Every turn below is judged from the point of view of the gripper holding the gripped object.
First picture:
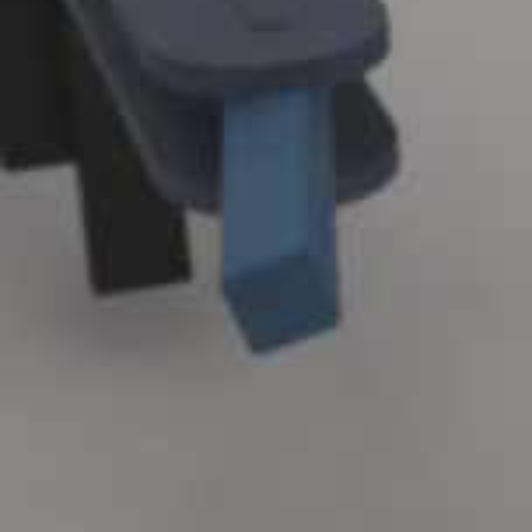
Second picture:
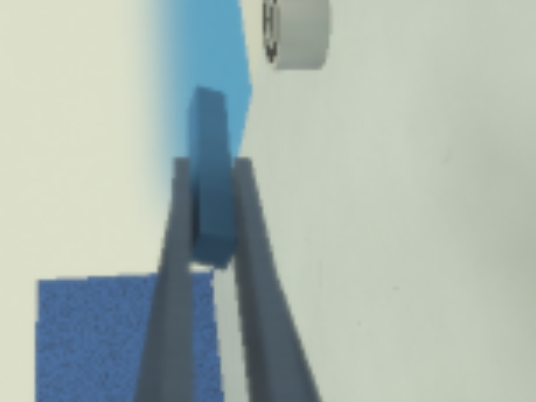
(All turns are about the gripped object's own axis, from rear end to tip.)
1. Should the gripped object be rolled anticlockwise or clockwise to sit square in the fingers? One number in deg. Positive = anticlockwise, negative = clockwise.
17
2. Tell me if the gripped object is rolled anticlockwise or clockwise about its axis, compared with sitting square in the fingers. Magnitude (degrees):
17 degrees clockwise
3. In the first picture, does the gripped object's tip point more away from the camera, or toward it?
Toward
